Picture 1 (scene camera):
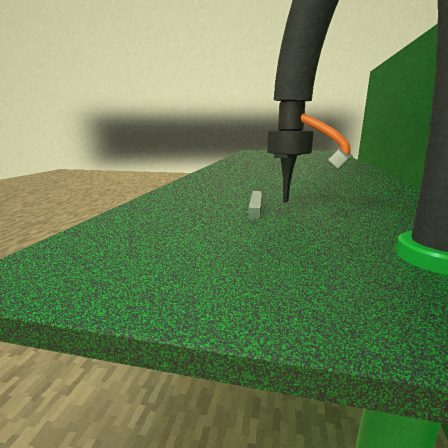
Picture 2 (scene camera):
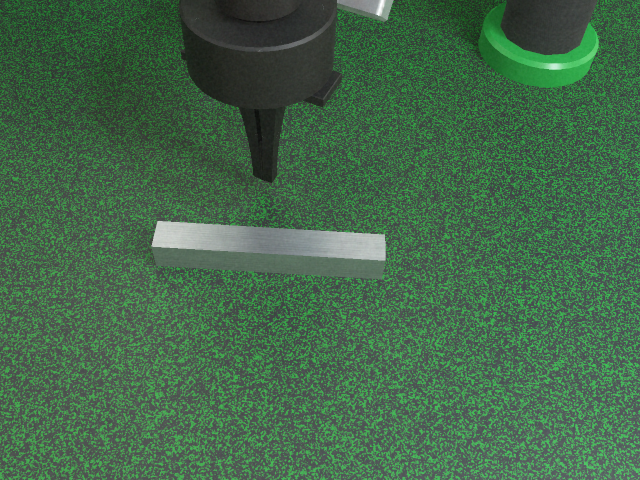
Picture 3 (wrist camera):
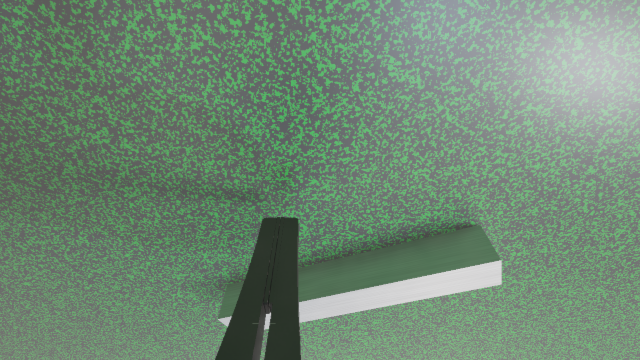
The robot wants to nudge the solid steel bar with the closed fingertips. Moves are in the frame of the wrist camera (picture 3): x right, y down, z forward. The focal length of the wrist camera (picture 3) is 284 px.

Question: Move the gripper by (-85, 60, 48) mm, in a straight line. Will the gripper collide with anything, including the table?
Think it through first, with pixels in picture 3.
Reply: Path of the gripper's tip: (281, 222) to (141, 316)
Height above the table: 12 mm to 12 mm
Nothing is in the way.
Answer: No.
